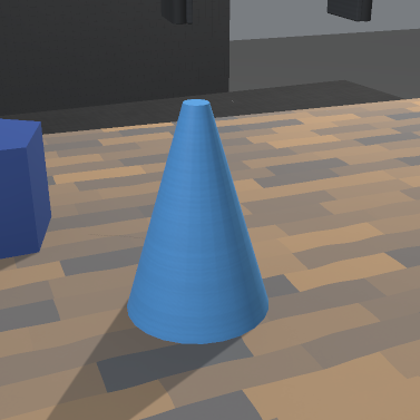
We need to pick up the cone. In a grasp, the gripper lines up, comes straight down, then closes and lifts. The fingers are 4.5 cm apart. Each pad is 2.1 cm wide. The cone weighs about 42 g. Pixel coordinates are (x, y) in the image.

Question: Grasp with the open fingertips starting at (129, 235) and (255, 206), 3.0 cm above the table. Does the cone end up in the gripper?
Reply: Yes
